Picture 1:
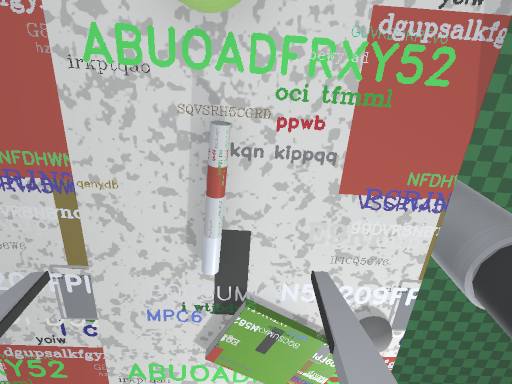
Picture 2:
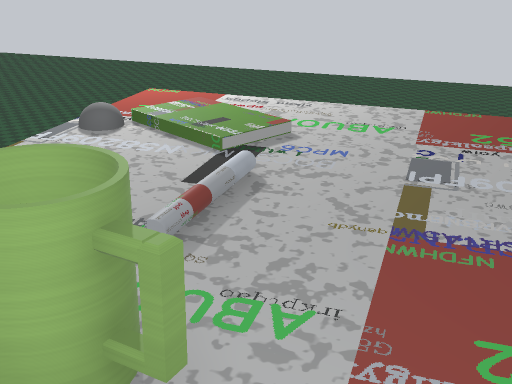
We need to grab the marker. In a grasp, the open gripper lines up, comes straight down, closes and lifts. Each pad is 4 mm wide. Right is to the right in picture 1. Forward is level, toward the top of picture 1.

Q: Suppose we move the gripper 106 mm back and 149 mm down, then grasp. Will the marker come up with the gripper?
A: Yes.

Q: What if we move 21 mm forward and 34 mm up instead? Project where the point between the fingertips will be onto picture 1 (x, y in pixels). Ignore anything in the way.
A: (150, 292)

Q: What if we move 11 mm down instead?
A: (186, 258)

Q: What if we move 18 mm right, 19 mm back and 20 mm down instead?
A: (230, 280)

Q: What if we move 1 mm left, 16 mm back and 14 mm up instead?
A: (175, 331)

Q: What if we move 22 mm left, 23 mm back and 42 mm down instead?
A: (159, 260)

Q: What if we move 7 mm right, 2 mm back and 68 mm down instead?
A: (215, 204)

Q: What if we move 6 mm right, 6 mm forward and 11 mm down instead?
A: (199, 245)

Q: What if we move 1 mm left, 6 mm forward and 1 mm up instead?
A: (176, 264)
